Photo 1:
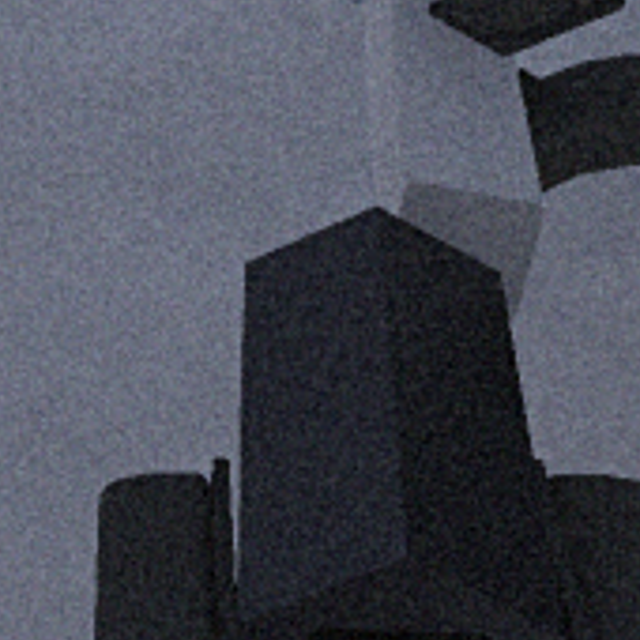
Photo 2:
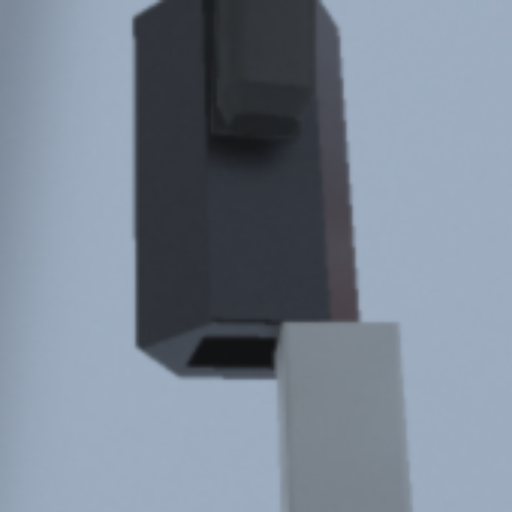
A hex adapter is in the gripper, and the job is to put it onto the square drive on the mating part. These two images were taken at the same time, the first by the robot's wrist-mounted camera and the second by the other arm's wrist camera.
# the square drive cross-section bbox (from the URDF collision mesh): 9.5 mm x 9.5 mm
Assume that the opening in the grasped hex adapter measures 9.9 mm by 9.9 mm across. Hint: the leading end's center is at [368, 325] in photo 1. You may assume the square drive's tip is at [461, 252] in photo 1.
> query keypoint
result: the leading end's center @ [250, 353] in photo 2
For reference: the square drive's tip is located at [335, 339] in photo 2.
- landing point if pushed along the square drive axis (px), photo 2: [250, 357]

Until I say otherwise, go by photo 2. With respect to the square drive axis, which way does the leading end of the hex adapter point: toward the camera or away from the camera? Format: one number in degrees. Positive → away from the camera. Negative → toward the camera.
1
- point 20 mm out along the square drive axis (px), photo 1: [486, 450]

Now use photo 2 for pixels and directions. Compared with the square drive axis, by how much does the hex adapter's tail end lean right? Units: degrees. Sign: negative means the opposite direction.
-1
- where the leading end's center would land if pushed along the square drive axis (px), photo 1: [368, 322]

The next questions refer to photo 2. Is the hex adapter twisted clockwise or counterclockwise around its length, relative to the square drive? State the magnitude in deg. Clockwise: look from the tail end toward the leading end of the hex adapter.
counterclockwise, 9°
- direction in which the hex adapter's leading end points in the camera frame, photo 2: [0.02, 0.90, -0.44]

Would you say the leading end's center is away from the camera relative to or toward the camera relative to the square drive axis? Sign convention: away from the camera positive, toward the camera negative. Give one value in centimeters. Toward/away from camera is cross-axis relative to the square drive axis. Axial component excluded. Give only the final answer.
0.44

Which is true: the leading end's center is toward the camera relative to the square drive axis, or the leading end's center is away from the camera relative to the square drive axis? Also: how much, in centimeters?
away, 0.44 cm
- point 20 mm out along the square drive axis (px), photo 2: [324, 122]
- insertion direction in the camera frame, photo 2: [0.00, 0.89, -0.46]
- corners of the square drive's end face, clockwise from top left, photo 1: [406, 180], [547, 205], [514, 322], [377, 297]
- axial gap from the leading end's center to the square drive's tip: 0.04 cm
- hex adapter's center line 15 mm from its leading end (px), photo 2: [243, 190]

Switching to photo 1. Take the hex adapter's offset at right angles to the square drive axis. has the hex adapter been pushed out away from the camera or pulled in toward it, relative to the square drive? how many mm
pushed out away from the camera, 5.2 mm

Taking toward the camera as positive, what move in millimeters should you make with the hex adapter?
5.2 mm

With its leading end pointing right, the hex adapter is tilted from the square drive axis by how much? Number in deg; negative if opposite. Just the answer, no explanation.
-1
